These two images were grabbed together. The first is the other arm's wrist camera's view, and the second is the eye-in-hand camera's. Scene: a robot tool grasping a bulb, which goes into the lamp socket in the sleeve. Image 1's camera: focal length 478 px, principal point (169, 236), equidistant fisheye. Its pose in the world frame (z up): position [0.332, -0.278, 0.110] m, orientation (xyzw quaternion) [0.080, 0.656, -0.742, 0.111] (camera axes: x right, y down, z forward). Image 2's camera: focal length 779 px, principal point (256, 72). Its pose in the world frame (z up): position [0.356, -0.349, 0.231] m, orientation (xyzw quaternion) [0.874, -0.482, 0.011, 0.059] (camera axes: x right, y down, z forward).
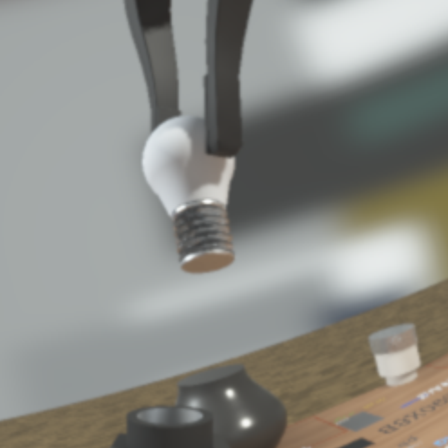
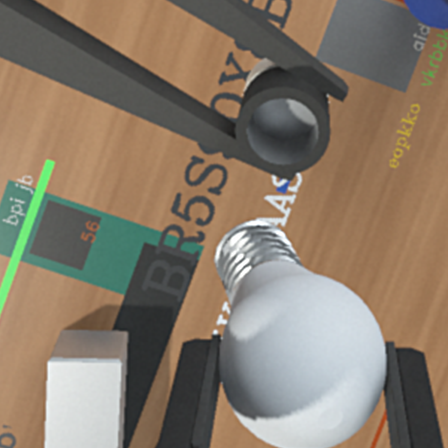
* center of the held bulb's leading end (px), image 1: (208, 264)
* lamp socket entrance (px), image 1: (169, 415)
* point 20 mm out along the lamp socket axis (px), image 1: (169, 320)
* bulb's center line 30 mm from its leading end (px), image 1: (185, 144)
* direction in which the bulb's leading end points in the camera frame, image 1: [0.14, 0.91, -0.40]
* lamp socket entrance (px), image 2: (282, 132)
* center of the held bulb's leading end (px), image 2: (251, 252)
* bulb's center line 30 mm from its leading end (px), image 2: (314, 385)
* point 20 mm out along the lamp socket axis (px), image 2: (278, 178)
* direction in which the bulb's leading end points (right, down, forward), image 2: [-0.26, -0.32, 0.91]
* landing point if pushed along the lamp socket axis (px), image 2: (263, 165)
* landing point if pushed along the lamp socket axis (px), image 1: (207, 414)

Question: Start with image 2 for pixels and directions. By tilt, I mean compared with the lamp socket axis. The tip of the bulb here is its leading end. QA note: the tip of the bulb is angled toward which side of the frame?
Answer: Left

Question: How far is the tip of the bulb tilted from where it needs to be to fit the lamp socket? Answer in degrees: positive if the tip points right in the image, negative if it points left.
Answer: -18.8°

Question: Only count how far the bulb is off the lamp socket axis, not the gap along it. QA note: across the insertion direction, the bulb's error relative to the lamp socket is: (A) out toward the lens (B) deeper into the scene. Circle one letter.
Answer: B

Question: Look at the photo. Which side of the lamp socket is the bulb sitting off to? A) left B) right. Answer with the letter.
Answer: A

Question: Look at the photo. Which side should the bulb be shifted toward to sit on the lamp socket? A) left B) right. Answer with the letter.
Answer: B

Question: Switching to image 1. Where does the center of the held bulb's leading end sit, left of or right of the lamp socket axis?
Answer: right

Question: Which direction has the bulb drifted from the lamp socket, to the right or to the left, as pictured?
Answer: It has drifted to the right.
